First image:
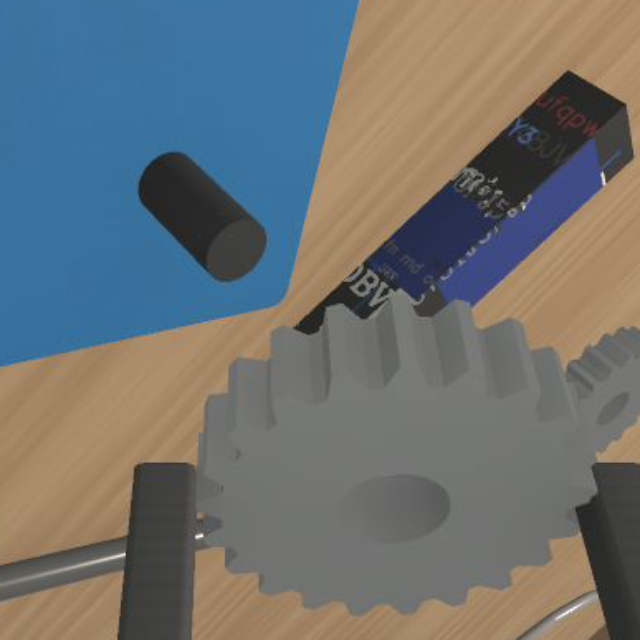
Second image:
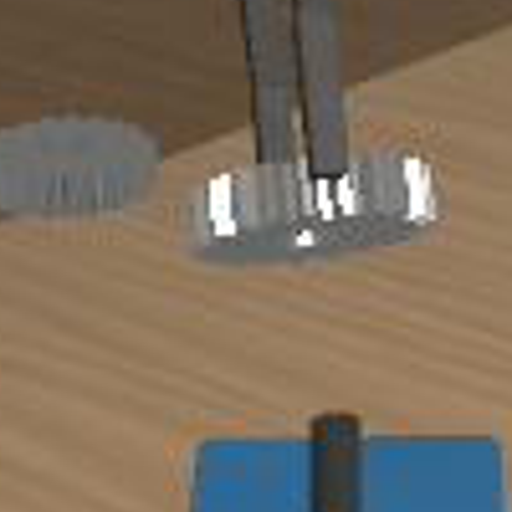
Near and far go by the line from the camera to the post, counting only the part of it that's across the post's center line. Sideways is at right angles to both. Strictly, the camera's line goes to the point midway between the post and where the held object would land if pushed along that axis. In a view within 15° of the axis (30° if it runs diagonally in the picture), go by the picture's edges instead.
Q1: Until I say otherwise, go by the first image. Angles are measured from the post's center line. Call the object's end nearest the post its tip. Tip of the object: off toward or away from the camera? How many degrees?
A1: Away, 19°

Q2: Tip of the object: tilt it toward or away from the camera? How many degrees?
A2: Toward, 19°

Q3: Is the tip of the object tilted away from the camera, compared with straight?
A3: Yes

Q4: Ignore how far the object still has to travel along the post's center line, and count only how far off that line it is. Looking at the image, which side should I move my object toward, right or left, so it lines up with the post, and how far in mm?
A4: Right, 4.0 mm

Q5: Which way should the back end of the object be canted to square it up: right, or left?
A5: It should be canted right.

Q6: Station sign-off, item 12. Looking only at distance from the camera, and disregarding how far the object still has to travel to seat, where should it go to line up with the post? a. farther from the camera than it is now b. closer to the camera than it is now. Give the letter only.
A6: b
